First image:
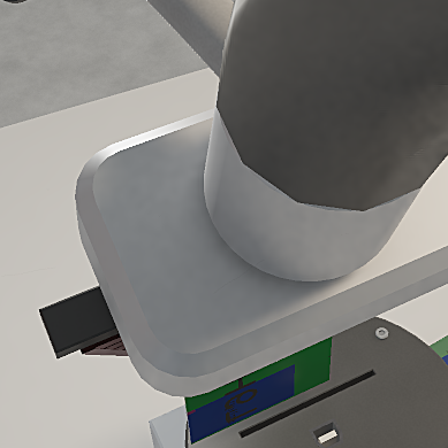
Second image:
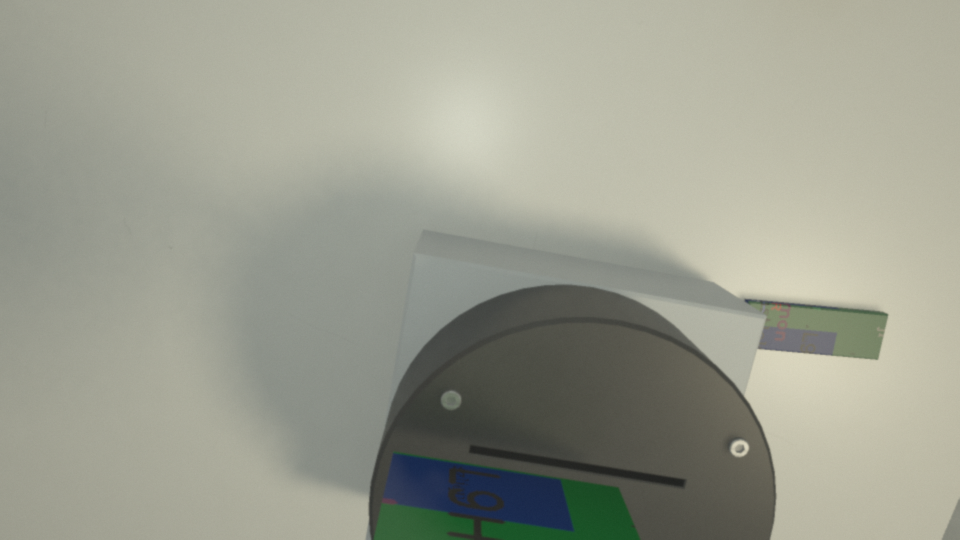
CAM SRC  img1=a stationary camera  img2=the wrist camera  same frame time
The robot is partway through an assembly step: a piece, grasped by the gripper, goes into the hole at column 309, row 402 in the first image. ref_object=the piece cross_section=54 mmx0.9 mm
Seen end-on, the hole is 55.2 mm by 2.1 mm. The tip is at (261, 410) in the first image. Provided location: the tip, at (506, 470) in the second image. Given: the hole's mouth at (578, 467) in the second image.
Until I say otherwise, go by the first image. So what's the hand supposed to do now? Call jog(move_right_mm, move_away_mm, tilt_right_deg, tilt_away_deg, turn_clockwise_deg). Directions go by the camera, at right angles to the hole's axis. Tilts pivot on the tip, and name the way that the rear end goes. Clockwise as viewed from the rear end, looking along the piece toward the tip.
jog(17.0, 8.1, 0, 0, 0)
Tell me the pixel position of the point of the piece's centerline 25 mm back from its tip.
(260, 375)
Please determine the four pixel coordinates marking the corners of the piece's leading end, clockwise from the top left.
(194, 440), (324, 379), (325, 381), (195, 443)
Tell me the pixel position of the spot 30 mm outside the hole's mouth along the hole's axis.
(310, 360)
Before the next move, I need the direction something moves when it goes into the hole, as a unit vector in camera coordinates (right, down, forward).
[-0.01, 0.69, 0.72]
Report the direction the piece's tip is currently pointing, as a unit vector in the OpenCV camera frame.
[-0.01, 0.69, 0.72]
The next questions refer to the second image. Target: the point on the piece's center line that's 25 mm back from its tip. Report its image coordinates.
(513, 530)
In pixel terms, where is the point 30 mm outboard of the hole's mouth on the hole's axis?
(600, 535)
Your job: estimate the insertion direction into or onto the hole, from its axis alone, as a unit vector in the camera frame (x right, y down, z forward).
[-0.03, -0.21, 0.98]
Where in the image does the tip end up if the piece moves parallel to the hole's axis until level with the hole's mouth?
(504, 452)
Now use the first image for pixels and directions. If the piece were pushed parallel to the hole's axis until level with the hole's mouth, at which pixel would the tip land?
(261, 423)
